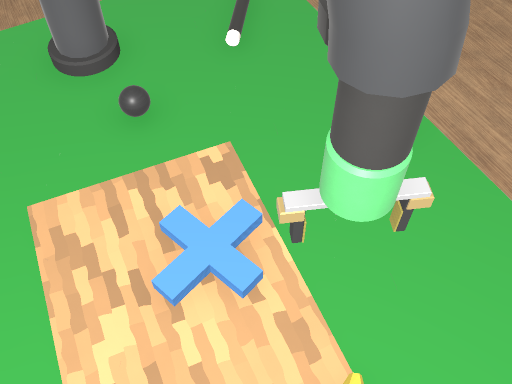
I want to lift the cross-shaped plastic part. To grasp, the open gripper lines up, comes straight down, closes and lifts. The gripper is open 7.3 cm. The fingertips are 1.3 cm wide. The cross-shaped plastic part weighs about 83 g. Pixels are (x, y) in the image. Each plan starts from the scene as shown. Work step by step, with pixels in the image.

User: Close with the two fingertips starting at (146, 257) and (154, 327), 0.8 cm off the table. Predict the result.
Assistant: Way in: clear.
The fingers overlap it by 0.8 cm from their tips.
They only catch its edge, so the first finger pushes it aside.
Answer: A finger catches its edge, and pushes it aside.

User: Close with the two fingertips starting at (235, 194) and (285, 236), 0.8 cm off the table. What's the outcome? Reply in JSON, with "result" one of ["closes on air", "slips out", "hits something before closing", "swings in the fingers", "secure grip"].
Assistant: Way in: clear.
The fingers overlap it by 0.7 cm from their tips.
Width at the pads: 2.8 cm
Once gripped, the pads press on it head-on.
Weight: about 83 g
Center of mass: (209, 249), 6.0 cm horizontally from the middle of where it's gripped
The pads can hold that.
Answer: {"result": "secure grip"}

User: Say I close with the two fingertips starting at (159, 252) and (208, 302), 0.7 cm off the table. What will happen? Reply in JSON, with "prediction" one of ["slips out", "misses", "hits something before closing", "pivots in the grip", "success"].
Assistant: Way in: clear.
The fingers overlap it by 0.9 cm from their tips.
Width at the pads: 2.9 cm
Once gripped, the pads press on it about 5° from head-on.
Weight: about 83 g
Center of mass: (209, 249), 3.7 cm horizontally from the middle of where it's gripped
The pads can hold that.
Answer: {"prediction": "success"}
